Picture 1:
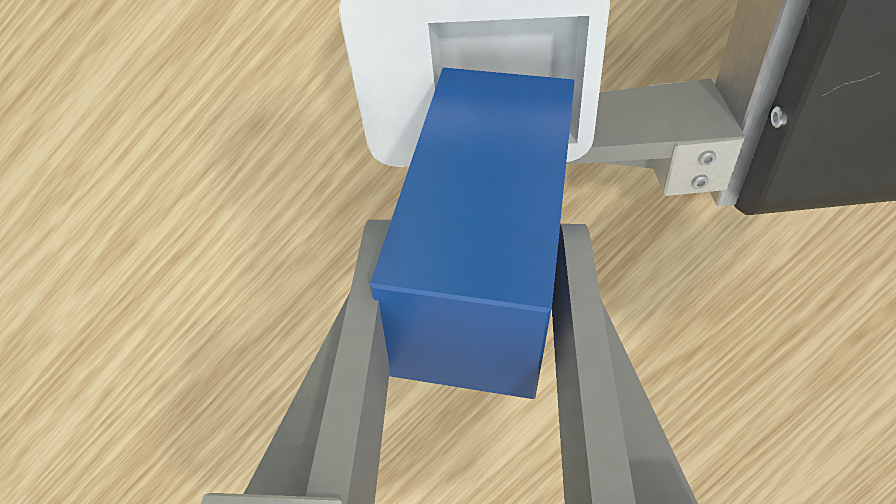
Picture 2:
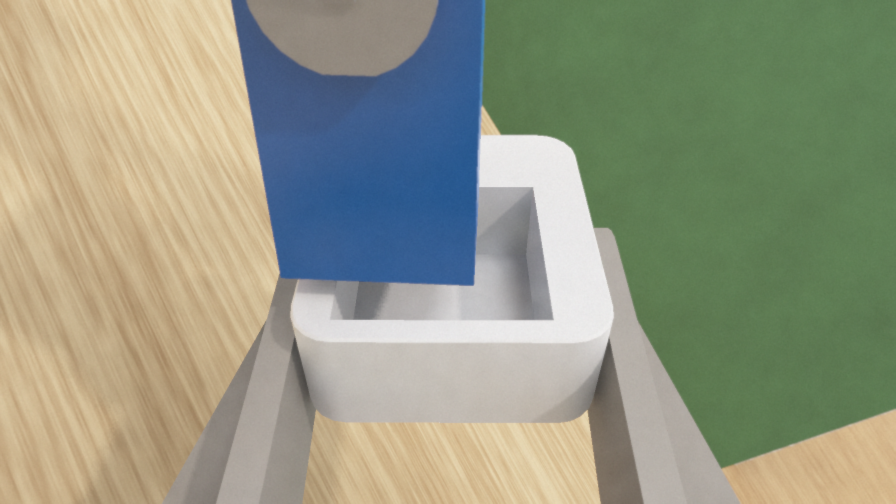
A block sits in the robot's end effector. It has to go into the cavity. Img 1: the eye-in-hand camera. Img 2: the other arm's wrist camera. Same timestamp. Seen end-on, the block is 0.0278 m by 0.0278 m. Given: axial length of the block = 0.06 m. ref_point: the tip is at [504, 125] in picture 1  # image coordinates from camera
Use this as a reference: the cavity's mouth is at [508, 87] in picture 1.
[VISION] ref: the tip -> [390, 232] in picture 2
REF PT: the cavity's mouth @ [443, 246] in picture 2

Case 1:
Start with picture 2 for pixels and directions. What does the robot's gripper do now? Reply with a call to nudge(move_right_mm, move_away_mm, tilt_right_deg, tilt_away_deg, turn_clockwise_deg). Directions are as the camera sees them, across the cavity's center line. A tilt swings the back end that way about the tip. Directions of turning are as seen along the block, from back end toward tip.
nudge(8.4, -1.5, -1, -8, -3)
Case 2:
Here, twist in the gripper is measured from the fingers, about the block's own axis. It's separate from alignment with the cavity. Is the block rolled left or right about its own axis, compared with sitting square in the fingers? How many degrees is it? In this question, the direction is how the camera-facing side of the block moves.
0 degrees
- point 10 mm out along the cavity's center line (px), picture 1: [509, 115]
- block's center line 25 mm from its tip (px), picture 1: [488, 202]
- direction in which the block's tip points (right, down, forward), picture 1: [0.18, -0.75, 0.64]
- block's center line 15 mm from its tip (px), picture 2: [385, 146]
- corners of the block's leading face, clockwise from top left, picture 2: [326, 190], [476, 195], [470, 286], [285, 278]
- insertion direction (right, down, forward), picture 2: [0.00, 0.74, 0.67]
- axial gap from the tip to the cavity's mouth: 2.1 mm
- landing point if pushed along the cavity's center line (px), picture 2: [391, 242]
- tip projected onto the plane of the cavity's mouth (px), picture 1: [504, 119]
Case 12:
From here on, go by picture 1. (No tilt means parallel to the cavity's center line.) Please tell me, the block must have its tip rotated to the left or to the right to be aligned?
To the left.
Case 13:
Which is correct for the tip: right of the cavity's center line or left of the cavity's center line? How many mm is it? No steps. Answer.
1.0 mm left
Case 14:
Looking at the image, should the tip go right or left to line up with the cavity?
right
